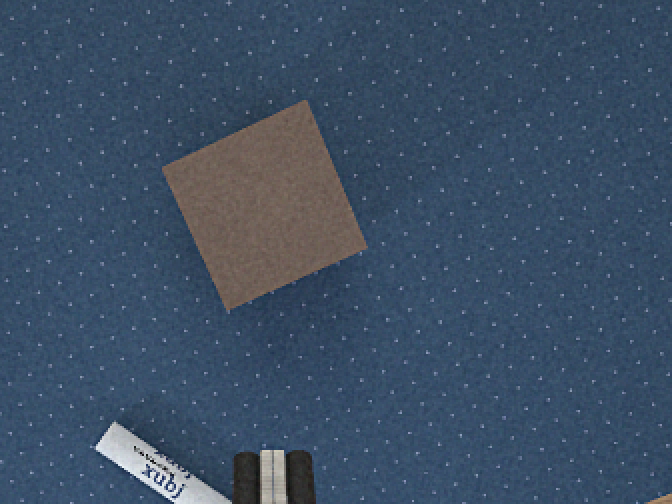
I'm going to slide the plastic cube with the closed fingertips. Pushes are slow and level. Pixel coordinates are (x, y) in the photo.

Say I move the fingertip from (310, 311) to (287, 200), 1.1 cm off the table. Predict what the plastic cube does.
It slides, and turns counterclockwise by about 15° (seen from above).
